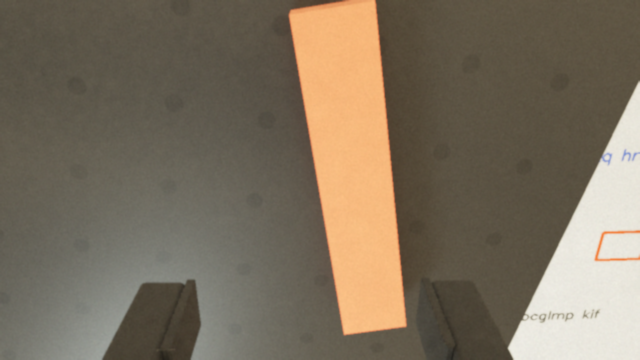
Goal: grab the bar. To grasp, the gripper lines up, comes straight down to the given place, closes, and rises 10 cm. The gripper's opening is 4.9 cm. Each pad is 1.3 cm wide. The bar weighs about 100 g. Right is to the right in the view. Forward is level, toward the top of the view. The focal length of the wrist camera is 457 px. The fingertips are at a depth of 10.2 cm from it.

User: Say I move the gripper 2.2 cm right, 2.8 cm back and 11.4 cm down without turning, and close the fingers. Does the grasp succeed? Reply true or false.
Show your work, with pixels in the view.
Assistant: Open fingertips: [304, 187] and [406, 187]
Their height above the table: 1.3 cm
Way in: clear.
The fingers overlap it by 0.8 cm from their tips.
Width at the pads: 3.5 cm
Once gripped, the pads press on it about 10° from head-on.
Weight: about 100 g
Center of mass: [354, 185], 0.0 cm horizontally from the middle of where it's gripped
The pads can hold that.
Answer: true

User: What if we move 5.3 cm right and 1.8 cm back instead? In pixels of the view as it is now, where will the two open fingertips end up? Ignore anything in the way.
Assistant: [428, 358] and [627, 356]

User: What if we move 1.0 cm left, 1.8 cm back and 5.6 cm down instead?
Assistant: [210, 236] and [350, 235]

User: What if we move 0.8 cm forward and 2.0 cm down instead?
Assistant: [212, 226] and [403, 225]
